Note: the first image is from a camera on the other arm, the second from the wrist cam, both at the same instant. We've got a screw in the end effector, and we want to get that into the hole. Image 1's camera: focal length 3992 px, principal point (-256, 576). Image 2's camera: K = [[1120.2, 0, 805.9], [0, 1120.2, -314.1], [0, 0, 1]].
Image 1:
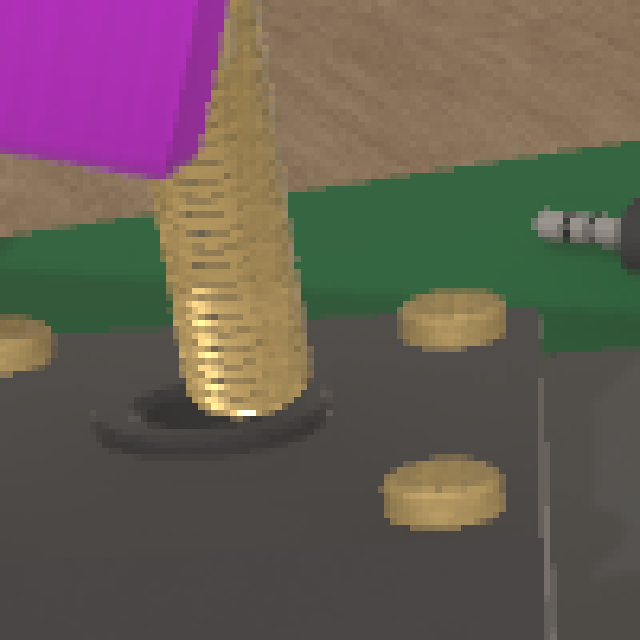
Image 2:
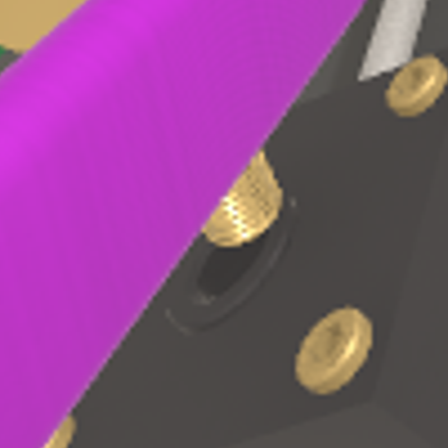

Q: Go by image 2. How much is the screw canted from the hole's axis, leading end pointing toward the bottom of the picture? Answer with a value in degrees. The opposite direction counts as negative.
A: +13
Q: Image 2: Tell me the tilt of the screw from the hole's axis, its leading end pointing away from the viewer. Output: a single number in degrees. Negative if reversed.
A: +20
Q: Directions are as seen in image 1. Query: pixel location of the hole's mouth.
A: (209, 403)
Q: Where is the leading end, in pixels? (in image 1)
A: (248, 379)
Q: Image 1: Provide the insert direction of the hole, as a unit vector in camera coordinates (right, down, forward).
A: [0.11, 0.94, 0.32]
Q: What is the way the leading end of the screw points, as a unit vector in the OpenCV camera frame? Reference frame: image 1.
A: [0.20, 0.72, 0.66]
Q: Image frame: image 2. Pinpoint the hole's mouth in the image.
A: (228, 254)
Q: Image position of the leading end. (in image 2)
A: (243, 213)
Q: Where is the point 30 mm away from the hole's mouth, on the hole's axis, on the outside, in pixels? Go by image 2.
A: (15, 90)
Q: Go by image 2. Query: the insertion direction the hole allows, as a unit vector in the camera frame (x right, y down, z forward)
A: [0.43, 0.77, 0.48]
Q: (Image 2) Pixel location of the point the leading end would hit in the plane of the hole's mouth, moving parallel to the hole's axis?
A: (257, 224)
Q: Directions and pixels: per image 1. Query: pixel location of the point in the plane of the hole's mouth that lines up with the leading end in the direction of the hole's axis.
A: (251, 413)
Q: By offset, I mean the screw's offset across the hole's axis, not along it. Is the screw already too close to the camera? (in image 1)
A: Yes
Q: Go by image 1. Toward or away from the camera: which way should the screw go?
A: Away from the camera
